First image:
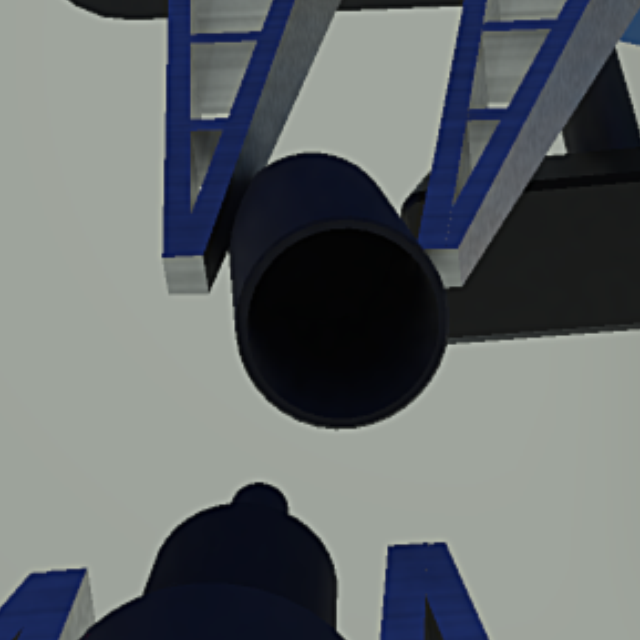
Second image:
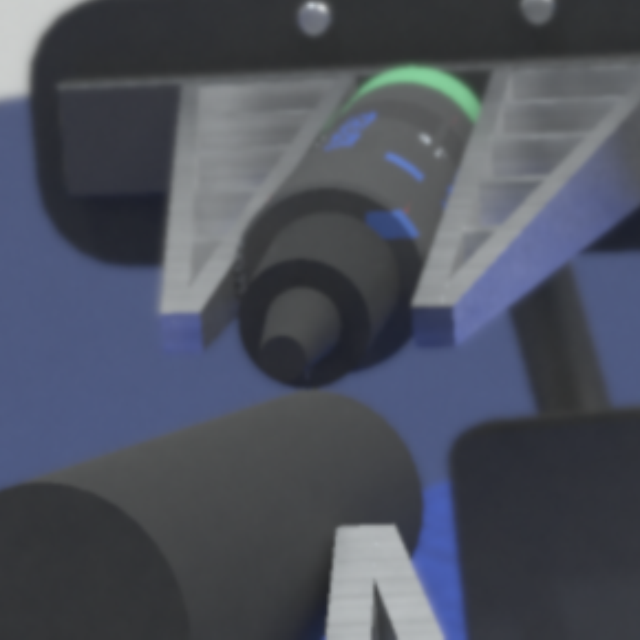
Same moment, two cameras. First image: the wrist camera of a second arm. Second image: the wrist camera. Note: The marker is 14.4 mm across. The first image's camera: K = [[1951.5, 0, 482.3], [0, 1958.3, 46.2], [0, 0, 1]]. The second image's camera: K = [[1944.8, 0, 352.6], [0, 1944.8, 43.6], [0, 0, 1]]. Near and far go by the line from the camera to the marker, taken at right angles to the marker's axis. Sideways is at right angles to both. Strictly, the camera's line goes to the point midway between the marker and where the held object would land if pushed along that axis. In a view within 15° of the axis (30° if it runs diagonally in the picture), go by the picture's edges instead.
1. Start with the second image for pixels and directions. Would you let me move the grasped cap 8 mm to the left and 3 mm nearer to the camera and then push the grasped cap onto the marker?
Not yet. Swing the grasped cap's back end 13° to the right and 6° further from the camera, pivoting on its leading end. Then make that move, and guide it straight on.
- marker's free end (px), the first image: [259, 508]
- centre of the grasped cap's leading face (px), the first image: [343, 323]
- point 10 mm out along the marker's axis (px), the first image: [272, 445]
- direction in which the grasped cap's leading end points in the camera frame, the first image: [0.14, 0.06, -0.99]
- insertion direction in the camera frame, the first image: [0.01, 0.27, -0.96]
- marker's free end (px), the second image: [282, 358]
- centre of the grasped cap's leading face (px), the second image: [318, 501]
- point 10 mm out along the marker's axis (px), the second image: [261, 393]
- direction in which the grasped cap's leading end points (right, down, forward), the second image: [0.30, 0.06, 0.95]
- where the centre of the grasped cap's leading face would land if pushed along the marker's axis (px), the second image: [352, 426]
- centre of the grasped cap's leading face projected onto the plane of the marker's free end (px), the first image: [329, 424]
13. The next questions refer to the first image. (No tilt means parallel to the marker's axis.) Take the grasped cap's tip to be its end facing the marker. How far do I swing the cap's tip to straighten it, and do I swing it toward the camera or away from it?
14°, away from the camera
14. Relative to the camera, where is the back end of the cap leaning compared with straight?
Away from the camera
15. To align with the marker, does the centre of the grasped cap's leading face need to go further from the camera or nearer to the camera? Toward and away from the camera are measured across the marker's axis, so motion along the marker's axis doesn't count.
further
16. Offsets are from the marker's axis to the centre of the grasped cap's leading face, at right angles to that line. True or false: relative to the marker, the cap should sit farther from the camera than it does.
True
